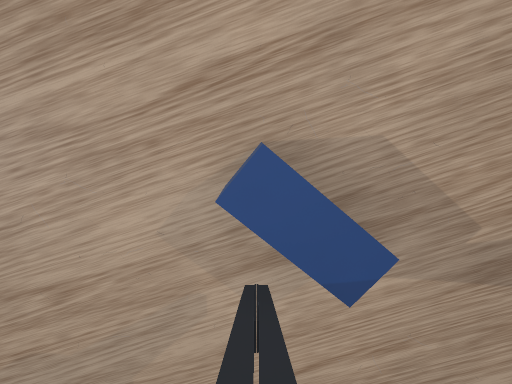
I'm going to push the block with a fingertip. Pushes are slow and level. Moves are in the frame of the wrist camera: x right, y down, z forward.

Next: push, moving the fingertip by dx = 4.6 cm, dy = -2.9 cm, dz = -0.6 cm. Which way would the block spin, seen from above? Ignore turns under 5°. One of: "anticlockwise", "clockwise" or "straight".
anticlockwise

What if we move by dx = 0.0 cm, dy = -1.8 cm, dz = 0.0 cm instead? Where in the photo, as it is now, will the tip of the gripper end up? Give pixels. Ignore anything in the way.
(256, 266)

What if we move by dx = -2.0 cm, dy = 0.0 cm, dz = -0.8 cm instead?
(220, 303)

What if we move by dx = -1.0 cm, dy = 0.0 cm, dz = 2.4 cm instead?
(241, 282)

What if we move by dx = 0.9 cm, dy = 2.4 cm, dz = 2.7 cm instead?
(270, 315)

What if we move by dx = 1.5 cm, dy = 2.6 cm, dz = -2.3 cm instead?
(288, 370)

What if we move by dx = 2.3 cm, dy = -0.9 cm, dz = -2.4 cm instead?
(305, 300)
